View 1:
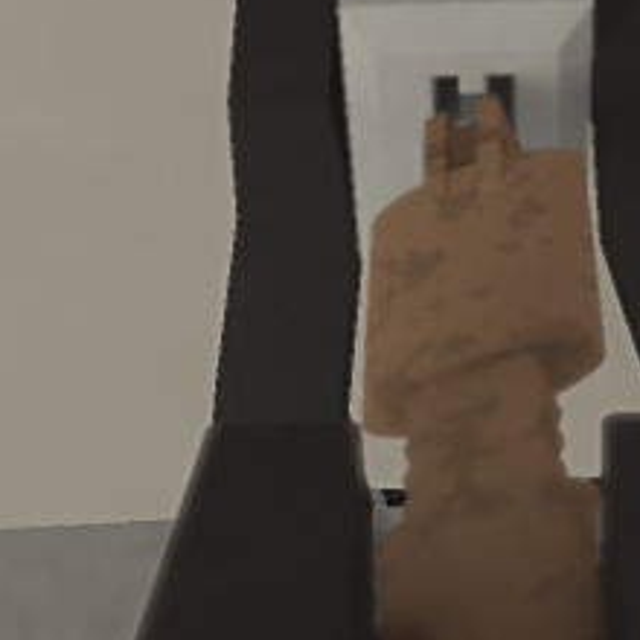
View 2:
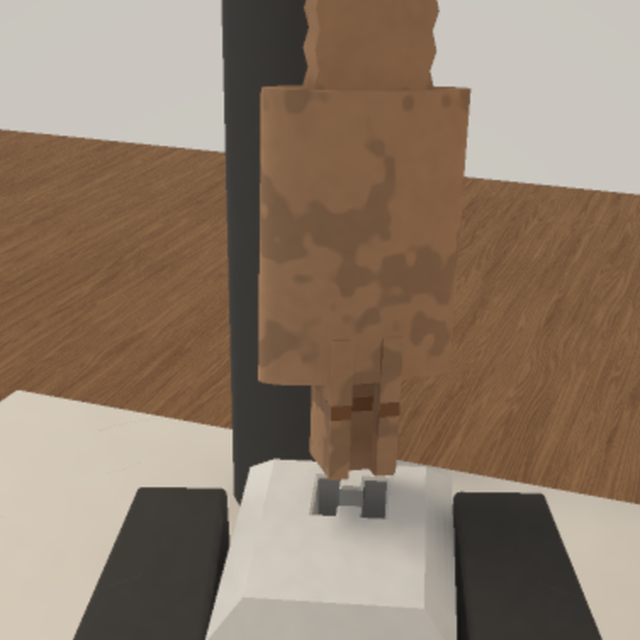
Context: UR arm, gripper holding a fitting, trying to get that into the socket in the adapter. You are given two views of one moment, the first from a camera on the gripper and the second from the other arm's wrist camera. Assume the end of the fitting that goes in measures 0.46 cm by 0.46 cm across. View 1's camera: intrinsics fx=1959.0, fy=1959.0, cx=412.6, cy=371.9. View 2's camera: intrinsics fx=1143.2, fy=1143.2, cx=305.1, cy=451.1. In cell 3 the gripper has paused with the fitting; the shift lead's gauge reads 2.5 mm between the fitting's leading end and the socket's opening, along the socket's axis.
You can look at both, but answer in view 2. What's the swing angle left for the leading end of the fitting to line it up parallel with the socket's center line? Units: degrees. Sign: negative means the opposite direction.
-0.8

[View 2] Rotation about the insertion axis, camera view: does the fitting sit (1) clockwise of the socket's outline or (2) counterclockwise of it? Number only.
2

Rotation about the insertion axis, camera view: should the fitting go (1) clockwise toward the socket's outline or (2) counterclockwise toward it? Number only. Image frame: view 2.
1

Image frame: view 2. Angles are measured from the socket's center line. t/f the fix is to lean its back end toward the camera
true

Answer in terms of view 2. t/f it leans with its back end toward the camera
false

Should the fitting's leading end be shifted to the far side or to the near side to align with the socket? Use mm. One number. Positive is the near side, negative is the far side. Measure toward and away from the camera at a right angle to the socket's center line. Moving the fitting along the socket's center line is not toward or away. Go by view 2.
0.0
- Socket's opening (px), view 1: [474, 109]
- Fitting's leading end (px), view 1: [474, 135]
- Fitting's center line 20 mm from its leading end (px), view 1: [480, 338]
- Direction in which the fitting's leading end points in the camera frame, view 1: [0.01, -0.62, 0.79]
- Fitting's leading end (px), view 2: [351, 465]
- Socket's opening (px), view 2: [350, 495]
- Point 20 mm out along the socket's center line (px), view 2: [358, 212]
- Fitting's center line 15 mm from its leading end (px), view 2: [361, 243]
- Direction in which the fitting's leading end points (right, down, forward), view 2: [-0.02, 0.92, 0.38]
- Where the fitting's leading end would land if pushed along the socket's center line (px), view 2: [350, 495]
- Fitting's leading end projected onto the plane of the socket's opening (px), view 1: [474, 109]
